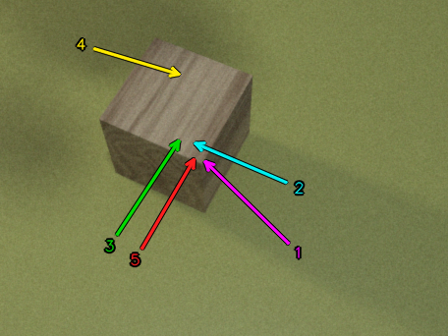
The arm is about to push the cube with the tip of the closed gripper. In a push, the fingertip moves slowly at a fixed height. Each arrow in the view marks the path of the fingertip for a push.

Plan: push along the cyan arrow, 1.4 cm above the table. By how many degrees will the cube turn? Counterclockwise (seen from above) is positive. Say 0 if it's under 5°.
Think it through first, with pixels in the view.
The push goes from (286, 182) to (195, 143).
In the view, it goes mostly left.
The center of mass is at (180, 126). Projected to the push's height, it's at (181, 137).
The push's line passes through the center of mass.
Pushing left, through the center of mass, slides it with almost no turn.
Answer: 0
